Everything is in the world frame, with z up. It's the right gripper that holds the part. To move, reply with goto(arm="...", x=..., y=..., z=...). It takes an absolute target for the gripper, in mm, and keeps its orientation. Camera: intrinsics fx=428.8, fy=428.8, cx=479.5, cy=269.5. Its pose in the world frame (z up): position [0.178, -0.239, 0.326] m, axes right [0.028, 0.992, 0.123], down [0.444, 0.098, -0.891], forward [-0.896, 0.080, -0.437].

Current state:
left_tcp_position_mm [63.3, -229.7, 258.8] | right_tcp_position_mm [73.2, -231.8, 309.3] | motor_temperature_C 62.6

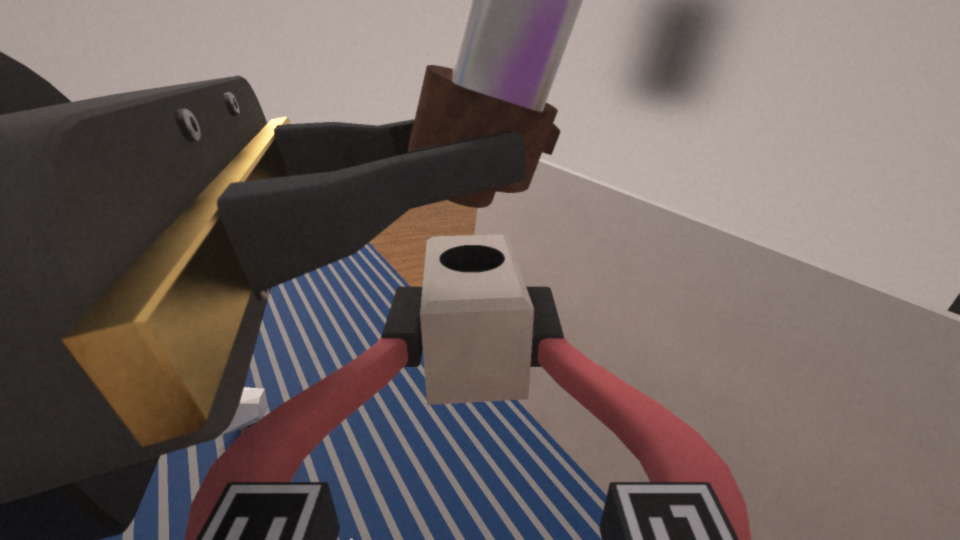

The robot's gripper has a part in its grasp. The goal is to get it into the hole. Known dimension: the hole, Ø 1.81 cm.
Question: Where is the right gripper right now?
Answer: [73.2, -231.8, 309.3]
